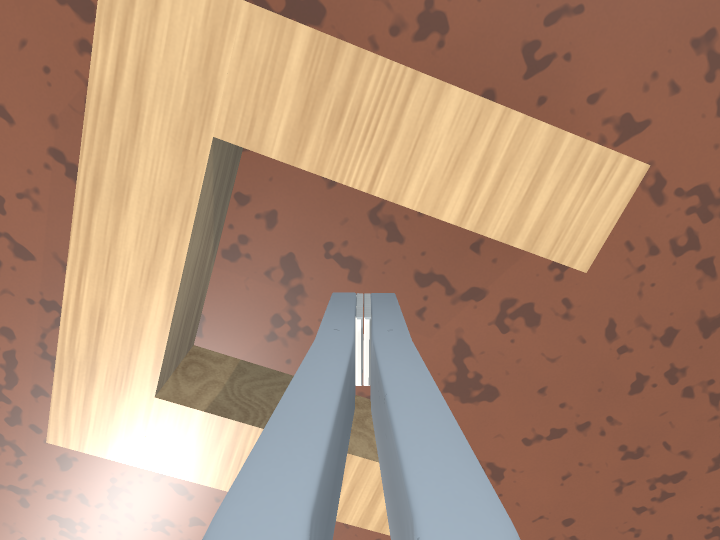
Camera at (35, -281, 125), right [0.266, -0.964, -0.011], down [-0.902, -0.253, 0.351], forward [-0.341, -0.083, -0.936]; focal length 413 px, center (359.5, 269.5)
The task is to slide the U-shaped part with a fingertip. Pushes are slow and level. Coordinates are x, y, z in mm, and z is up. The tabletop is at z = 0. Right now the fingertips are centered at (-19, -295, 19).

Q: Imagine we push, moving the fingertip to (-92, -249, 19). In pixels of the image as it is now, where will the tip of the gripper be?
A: (172, 475)

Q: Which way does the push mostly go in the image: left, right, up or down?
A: left

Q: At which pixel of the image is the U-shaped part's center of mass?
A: (276, 288)

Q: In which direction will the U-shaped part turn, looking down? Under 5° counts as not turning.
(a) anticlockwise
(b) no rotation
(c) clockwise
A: c
